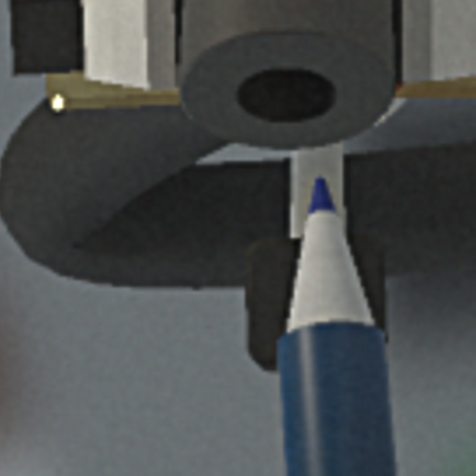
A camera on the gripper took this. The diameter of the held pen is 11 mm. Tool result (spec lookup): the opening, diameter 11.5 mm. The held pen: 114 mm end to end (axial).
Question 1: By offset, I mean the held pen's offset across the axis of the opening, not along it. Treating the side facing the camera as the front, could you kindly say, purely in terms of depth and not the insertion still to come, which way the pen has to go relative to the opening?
Toward the back
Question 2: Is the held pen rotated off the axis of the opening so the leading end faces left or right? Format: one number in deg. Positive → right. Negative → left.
-3
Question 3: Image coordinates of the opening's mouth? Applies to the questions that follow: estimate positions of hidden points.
[286, 96]
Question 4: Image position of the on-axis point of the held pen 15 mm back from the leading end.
[329, 307]
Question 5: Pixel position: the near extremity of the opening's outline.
[286, 67]
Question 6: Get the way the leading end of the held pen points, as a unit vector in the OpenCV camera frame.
[-0.08, -0.94, 0.32]
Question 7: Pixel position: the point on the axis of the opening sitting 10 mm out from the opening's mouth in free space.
[286, 172]
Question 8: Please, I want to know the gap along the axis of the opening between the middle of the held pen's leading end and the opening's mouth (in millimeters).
11.9
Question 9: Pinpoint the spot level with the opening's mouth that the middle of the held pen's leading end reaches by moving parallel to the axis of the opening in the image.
[319, 88]
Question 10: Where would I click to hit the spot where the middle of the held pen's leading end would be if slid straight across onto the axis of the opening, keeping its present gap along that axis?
[286, 186]
